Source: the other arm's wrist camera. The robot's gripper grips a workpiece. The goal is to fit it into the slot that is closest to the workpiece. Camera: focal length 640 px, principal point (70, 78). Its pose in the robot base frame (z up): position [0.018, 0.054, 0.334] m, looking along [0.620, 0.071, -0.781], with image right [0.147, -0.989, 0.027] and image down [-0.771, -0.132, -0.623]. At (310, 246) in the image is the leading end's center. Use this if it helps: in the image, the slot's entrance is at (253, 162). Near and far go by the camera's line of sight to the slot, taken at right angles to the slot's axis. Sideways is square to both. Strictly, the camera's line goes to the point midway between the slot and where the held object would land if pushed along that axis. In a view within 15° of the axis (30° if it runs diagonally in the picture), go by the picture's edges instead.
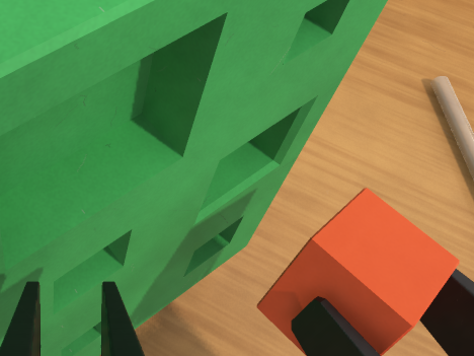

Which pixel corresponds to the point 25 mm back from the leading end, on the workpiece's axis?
(389, 315)
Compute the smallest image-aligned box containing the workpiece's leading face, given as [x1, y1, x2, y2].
[257, 188, 363, 304]
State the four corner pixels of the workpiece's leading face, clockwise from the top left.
(310, 237), (363, 188), (310, 253), (257, 304)
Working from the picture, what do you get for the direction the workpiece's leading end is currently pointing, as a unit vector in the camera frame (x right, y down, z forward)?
[-0.65, -0.60, 0.47]
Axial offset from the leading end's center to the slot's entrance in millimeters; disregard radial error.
27.4 mm
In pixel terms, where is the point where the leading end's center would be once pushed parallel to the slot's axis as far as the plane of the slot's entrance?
(241, 175)
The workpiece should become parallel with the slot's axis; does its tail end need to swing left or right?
left
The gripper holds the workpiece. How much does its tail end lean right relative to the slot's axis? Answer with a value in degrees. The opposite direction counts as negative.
5
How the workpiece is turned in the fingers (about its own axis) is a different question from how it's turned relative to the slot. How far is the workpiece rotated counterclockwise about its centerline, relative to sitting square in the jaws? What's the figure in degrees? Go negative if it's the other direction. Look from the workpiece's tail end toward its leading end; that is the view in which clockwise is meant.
-8
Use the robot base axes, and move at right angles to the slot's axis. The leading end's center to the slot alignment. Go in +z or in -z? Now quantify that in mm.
+z, 3.8 mm
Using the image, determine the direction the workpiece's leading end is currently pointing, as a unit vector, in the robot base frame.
[0.65, 0.76, -0.01]
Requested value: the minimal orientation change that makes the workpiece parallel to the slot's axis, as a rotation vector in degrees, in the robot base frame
[0, 0, -6]
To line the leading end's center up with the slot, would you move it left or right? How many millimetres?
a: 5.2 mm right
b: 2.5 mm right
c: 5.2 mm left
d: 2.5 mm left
a
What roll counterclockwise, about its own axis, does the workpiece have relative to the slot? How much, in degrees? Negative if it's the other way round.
-17
